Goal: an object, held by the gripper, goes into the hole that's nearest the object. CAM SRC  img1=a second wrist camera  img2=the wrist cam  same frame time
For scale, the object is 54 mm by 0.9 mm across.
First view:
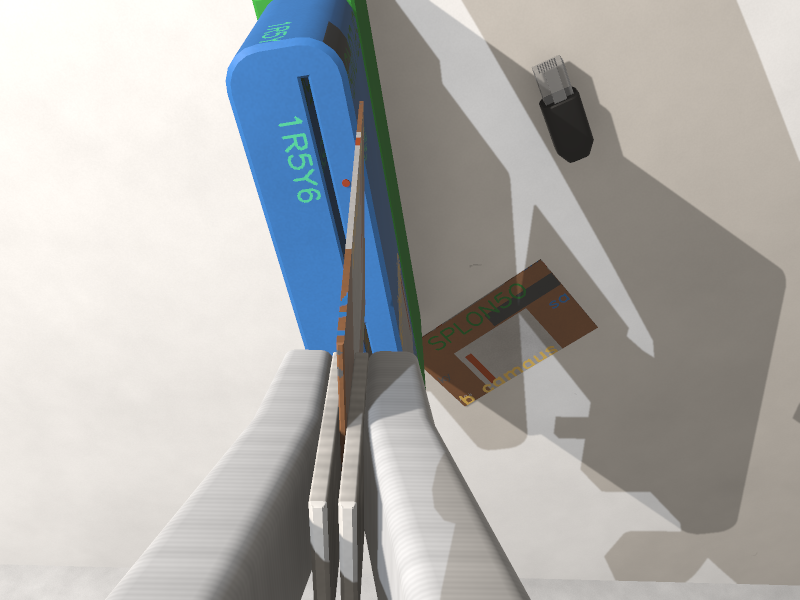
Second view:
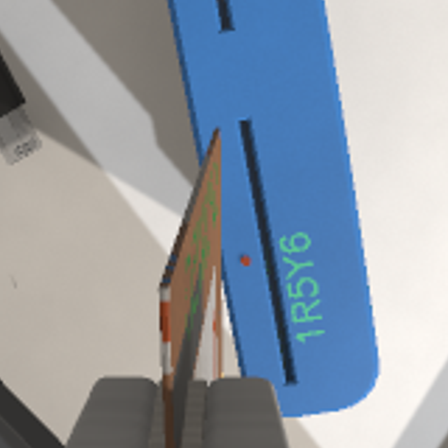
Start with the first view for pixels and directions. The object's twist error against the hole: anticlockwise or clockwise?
The twist error is clockwise.
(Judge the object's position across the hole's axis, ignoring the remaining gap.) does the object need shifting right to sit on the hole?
no
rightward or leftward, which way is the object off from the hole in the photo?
rightward
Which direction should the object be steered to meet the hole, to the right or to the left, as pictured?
It should be steered to the left.
